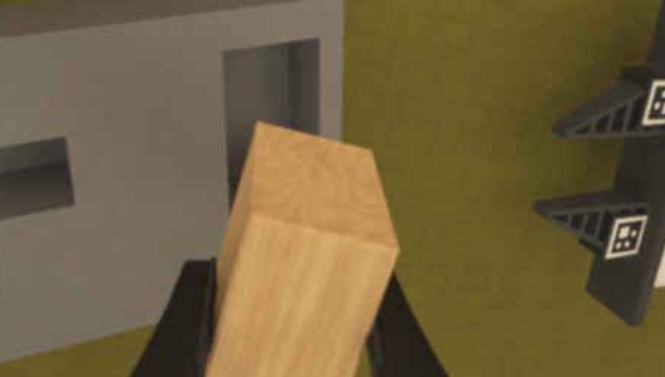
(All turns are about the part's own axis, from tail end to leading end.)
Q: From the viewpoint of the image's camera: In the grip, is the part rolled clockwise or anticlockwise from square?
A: Clockwise
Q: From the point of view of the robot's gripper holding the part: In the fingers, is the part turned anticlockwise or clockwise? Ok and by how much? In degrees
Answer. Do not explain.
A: 15 degrees clockwise
